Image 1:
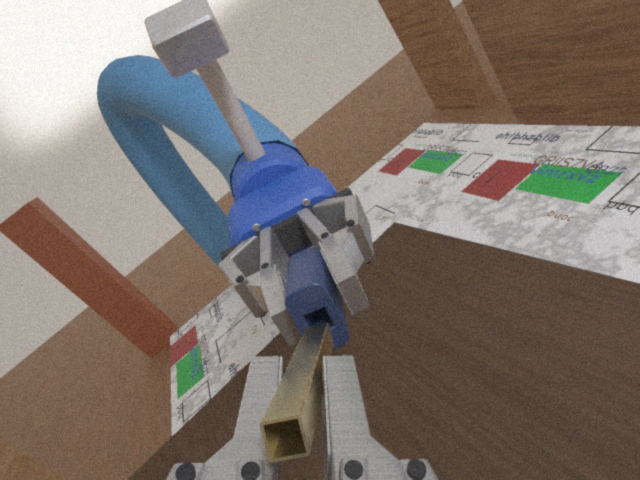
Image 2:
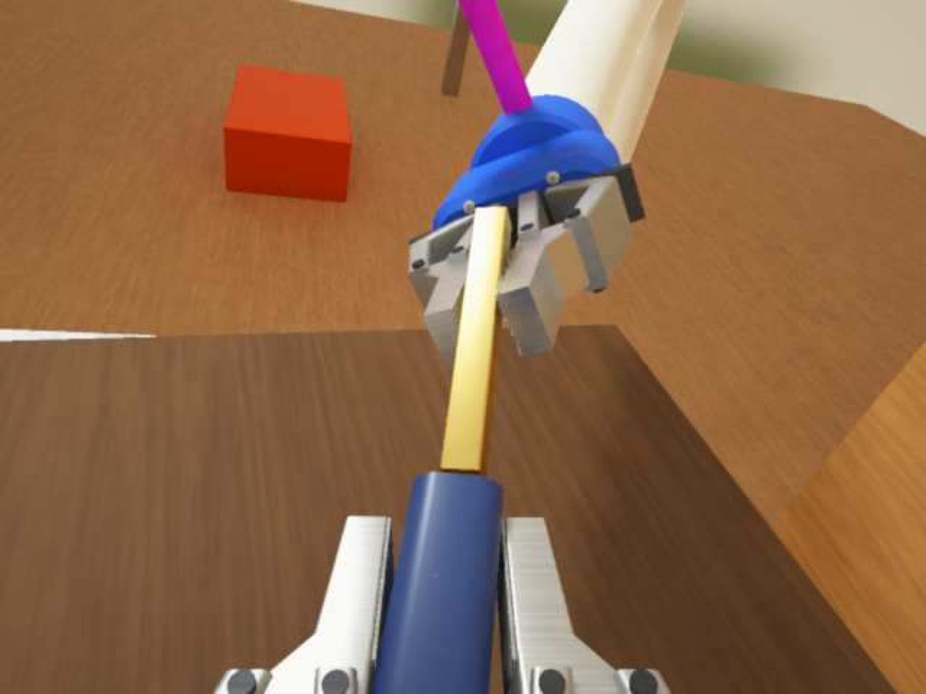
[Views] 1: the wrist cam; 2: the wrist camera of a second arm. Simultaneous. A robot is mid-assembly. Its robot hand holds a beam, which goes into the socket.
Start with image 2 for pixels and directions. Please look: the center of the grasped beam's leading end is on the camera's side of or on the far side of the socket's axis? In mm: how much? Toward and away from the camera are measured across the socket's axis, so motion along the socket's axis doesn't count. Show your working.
Image 2: tip at x=463, y=475, socket at x=457, y=518
Image 1: tip at x=319, y=336, socket at x=318, y=322
Let g be the gap along the axis, d the offset away from image 2's camera, and s the offset to the right in image 2
s ≈ 0.0 mm
In image 2 it looks 10.4 mm out along the axis: 0.86 g - 0.52 d = 10.4
In image 1 it looks 6.0 mm out along the axis: 0.51 g + 0.78 d + 0.37 s = 6.0
Solving: g = 12.0 mm, d = -0.2 mm
Final answer: 0.2 mm to the camera's side
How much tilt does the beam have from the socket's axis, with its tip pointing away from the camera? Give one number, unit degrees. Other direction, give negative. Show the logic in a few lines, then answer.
Tip at x=463, y=475
50 mm back along its center line: x=483, y=306
If it were straight, that would be at x=481, y=339
The difference has a component of 38.2 px towards the camera
At about 2.55 px/mm, that's 38.2 / 2.55 = 15.0 mm
Its back end leans asin(15.0 / 50) = 17° that way, so its tip points away from the camera
Final answer: 17
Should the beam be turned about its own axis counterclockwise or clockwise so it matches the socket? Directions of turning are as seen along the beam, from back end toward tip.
Counterclockwise
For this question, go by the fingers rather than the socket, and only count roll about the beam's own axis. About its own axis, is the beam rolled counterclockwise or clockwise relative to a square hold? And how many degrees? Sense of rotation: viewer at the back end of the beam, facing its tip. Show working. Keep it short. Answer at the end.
Across its tip, its midline runs from x=443, y=474 to x=483, y=476
Square in the fingers, that would run from x=445, y=476 to x=481, y=474
So it's rolled about 14° counterclockwise
Final answer: 14° counterclockwise
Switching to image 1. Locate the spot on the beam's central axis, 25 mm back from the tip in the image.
x=312, y=356
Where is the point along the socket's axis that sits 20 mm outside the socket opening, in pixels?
x=320, y=347
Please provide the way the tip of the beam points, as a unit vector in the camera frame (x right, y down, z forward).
[0.10, -0.08, 0.99]
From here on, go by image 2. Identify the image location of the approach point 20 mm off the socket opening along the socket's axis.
x=466, y=449
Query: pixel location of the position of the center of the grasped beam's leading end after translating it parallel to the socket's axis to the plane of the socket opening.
x=457, y=518
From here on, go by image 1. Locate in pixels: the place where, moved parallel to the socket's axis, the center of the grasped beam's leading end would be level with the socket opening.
x=318, y=321
